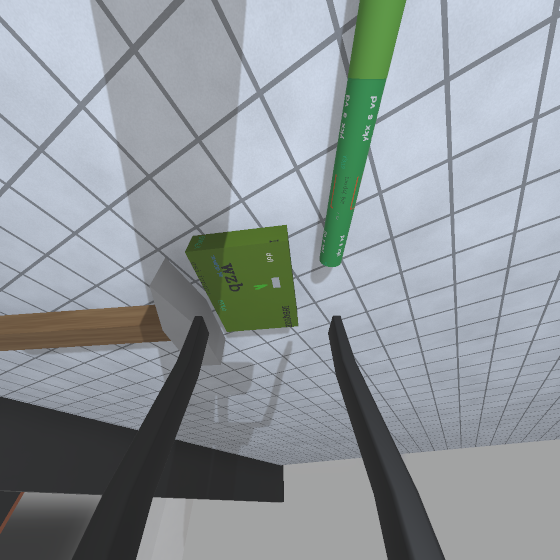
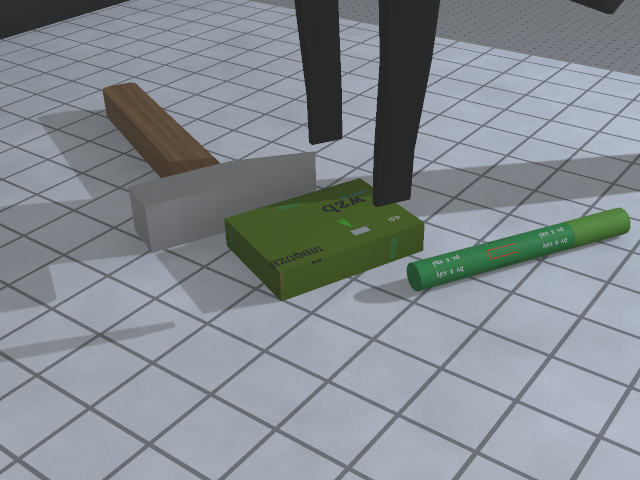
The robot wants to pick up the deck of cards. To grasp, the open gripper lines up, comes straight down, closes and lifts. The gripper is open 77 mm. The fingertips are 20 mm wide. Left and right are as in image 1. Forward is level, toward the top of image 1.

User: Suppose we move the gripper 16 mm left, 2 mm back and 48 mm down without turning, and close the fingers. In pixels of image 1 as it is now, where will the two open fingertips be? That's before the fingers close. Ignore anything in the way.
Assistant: (200, 275) and (299, 275)

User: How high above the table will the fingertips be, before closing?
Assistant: 8 mm

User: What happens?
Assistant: It's held firmly, and lifts cleanly.

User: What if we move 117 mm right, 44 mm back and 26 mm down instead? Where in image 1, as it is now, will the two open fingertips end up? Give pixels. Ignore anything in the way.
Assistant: (364, 328) and (455, 328)

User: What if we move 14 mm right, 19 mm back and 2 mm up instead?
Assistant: (232, 343) and (347, 342)

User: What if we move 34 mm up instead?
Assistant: (191, 381) and (341, 380)

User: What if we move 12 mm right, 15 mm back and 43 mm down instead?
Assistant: (237, 291) and (332, 290)
